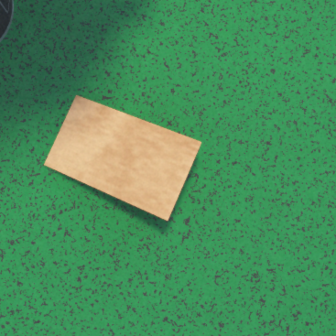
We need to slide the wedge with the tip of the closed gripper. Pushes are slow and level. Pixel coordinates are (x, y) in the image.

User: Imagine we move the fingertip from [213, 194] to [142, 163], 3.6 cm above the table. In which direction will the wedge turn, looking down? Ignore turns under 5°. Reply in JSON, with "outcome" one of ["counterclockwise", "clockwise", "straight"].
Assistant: {"outcome": "straight"}
